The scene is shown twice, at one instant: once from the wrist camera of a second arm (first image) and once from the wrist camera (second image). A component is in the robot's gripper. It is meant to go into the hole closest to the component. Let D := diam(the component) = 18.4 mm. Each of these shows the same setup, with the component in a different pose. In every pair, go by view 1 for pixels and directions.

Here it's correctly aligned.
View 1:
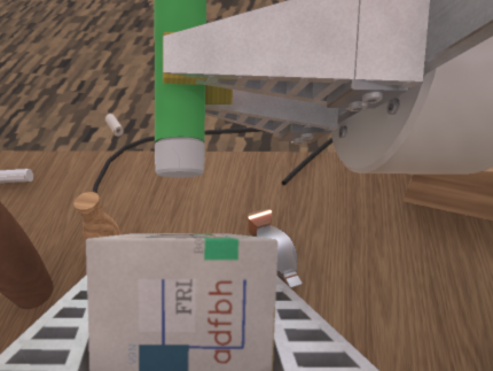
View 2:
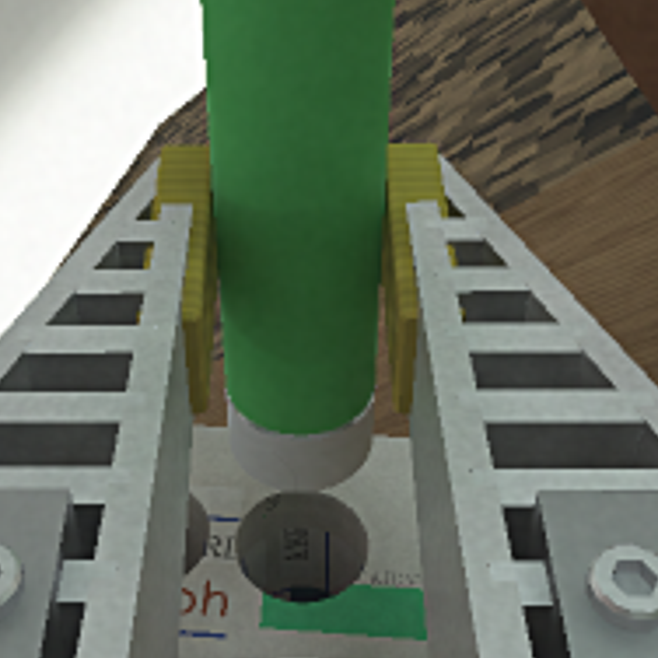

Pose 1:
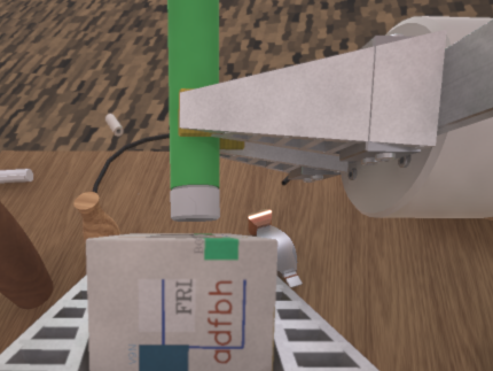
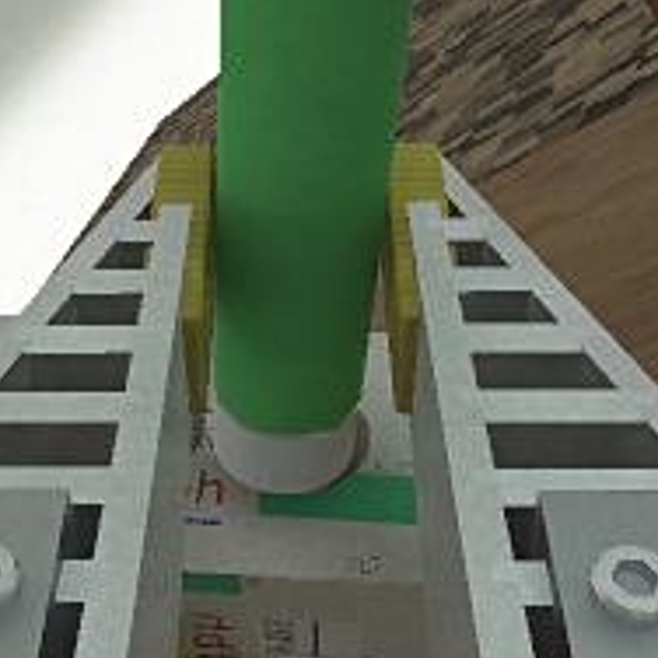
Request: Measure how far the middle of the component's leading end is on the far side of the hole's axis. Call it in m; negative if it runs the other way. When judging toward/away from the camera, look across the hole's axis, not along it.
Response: -0.002

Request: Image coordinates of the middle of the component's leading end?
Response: (195, 220)
